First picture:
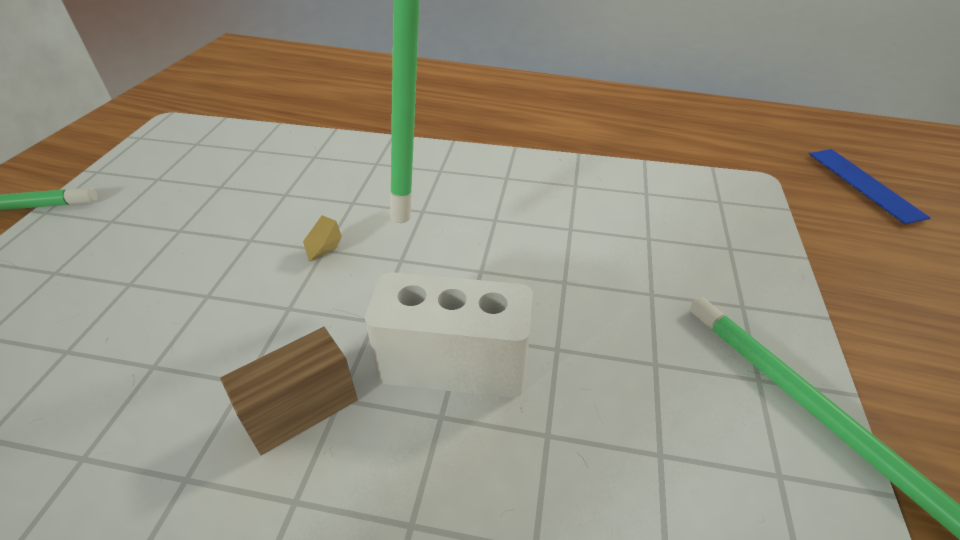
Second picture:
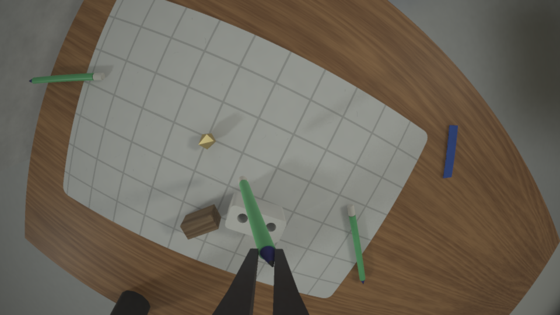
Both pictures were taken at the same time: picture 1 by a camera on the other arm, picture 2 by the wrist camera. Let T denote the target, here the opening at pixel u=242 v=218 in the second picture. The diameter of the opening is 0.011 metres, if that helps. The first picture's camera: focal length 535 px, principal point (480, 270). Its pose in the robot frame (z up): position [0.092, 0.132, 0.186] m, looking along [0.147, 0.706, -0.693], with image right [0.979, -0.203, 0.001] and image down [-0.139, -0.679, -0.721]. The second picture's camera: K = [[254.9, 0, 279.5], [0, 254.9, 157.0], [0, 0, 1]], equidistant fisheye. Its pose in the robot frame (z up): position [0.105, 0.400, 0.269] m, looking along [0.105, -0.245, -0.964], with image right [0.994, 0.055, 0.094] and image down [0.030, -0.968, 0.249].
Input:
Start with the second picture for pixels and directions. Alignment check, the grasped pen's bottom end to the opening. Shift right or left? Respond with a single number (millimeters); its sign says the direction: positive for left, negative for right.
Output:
-3.9
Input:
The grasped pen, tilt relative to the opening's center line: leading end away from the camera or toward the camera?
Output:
Away
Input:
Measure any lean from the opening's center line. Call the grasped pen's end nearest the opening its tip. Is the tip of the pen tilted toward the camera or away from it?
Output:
away
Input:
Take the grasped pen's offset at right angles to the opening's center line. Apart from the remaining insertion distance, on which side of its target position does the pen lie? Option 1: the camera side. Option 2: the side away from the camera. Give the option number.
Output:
1
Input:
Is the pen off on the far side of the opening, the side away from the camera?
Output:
No
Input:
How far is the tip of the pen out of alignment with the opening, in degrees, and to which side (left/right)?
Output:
7 degrees, left
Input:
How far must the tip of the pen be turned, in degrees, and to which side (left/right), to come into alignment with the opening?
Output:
7 degrees, right
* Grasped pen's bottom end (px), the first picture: (400, 218)
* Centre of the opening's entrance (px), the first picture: (411, 295)
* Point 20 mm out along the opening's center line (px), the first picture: (407, 257)
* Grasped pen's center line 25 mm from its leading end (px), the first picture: (401, 167)
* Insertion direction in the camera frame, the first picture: [0.00, 0.72, 0.69]
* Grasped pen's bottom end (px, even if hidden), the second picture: (242, 180)
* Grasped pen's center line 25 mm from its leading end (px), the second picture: (245, 187)
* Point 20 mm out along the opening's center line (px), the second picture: (241, 228)
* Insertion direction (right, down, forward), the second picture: [-0.09, -0.25, 0.96]
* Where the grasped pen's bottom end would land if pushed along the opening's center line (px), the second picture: (242, 178)
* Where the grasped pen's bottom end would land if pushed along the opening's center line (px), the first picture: (401, 225)
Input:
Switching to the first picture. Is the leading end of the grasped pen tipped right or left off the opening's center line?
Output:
Left
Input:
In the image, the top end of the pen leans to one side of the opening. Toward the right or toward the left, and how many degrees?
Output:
Toward the right, 7°
